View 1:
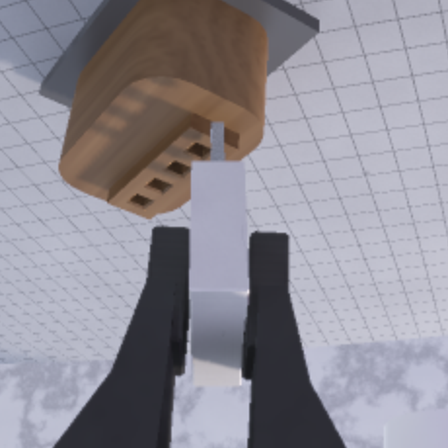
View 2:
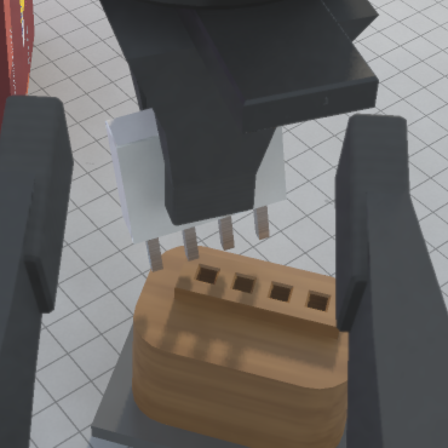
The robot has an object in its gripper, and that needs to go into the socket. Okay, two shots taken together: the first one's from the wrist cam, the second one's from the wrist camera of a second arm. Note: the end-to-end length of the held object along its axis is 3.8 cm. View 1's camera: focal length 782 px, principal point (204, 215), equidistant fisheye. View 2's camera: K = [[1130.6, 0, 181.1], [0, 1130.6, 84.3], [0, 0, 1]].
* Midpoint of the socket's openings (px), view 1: (168, 178)
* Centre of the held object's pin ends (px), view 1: (216, 170)
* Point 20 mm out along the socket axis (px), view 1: (157, 263)
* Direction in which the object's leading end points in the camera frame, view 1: [0.00, -0.79, 0.62]
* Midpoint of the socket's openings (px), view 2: (261, 287)
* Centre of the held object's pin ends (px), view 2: (210, 250)
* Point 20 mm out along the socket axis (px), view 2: (270, 221)
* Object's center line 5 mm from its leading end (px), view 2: (207, 234)
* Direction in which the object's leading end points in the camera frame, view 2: [0.10, 0.79, 0.60]
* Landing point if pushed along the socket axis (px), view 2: (209, 259)
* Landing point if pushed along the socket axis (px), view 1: (217, 158)

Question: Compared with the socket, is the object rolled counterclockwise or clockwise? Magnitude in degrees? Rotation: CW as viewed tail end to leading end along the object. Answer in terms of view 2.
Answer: Counterclockwise, 33.3°

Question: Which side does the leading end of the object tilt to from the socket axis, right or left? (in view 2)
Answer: Right

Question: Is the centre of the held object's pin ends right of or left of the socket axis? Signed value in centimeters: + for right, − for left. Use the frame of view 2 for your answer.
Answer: -1.2

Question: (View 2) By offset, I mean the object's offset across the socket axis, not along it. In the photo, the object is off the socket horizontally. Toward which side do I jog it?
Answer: The right side

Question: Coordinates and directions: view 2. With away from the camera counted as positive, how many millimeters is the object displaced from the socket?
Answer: 6 mm

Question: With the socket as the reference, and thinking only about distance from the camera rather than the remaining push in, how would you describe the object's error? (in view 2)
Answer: Further from the camera than the target

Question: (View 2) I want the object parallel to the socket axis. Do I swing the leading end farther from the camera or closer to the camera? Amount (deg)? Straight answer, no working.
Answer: Farther, 1.2°

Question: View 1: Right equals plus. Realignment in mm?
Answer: -10 mm
